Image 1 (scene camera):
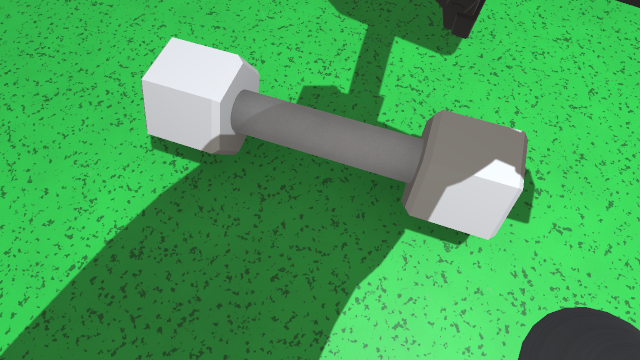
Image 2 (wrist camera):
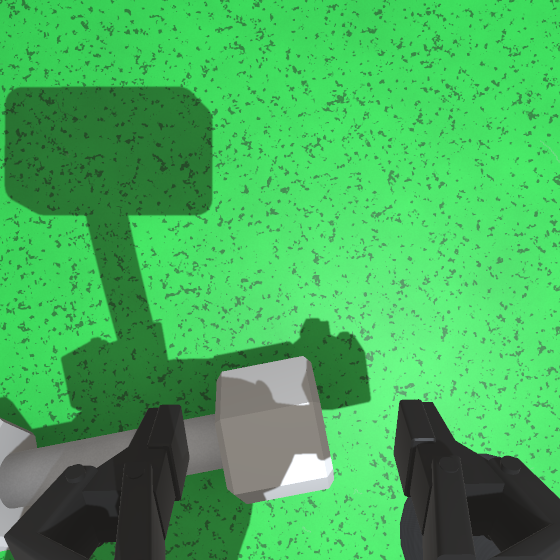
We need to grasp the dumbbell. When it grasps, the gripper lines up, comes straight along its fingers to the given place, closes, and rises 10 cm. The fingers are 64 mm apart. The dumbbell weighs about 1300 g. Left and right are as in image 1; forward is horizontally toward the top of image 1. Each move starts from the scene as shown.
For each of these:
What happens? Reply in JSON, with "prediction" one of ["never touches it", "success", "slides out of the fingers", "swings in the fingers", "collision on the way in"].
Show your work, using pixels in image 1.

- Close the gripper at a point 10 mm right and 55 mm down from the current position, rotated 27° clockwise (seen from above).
Open fingertips: (471, 88) and (573, 178)
Their height above the table: 45 mm
Way in: clear.
The fingers overlap it by 15 mm from their tips.
They meet a corner or a slope.
That's too steep for friction to hold.
Answer: {"prediction": "slides out of the fingers"}

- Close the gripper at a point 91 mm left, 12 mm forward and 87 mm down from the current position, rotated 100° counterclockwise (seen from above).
Open fingertips: (292, 191) and (329, 102)
Their height above the table: 13 mm
Way in: clear.
The fingers overlap it by 35 mm from their tips.
Width at the pads: 23 mm
Once gripped, the pads press on it head-on.
Weight: about 1300 g
Center of mass: (325, 135)
The pads can hold that.
Answer: {"prediction": "success"}
